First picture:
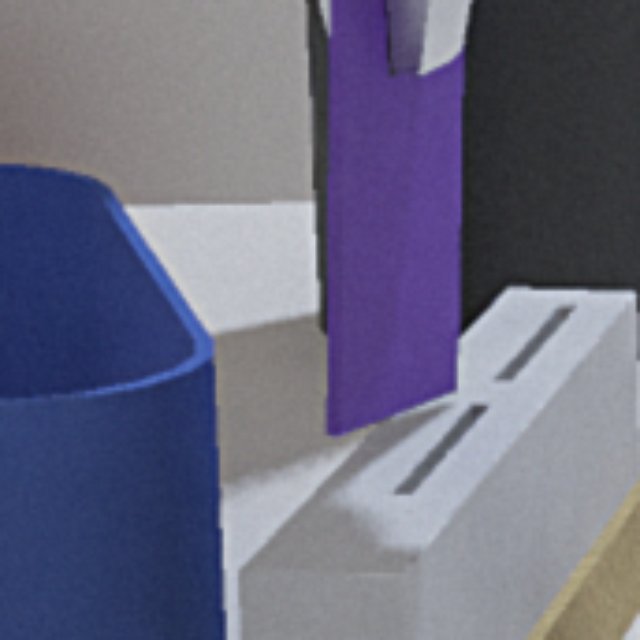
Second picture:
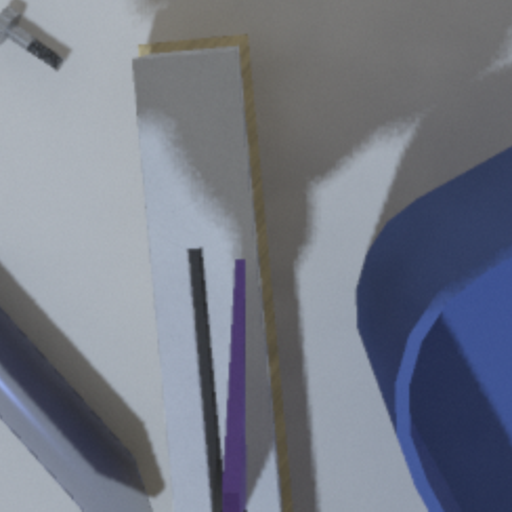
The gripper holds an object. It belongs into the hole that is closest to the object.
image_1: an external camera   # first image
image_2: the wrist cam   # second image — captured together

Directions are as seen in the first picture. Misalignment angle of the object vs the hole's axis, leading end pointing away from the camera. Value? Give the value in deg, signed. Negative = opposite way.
-6

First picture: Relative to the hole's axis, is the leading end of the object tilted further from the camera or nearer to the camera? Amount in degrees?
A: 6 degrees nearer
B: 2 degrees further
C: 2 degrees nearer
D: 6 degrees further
A
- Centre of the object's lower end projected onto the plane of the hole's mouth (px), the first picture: (395, 445)
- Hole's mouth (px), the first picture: (441, 447)
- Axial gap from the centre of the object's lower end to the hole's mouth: 5 mm
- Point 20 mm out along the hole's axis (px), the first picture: (437, 306)

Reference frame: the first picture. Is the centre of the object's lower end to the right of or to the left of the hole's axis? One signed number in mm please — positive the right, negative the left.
-6

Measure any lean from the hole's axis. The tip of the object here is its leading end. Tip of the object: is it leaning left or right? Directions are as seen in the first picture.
Left.

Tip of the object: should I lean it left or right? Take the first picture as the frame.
Right.
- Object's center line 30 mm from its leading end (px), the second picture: (237, 489)
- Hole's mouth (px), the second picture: (207, 380)
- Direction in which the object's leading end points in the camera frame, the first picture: [-0.04, 0.98, 0.20]

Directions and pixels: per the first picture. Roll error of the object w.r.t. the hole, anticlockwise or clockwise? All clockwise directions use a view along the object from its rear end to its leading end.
Clockwise
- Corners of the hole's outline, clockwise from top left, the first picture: (471, 402), (490, 403), (410, 494), (389, 494)

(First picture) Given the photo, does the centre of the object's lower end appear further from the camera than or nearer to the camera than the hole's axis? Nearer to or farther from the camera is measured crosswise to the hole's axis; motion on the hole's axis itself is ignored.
Further
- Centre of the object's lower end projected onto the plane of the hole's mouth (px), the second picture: (240, 378)
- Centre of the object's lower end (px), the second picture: (240, 388)
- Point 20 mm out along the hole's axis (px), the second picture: (201, 427)
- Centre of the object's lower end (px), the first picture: (394, 413)
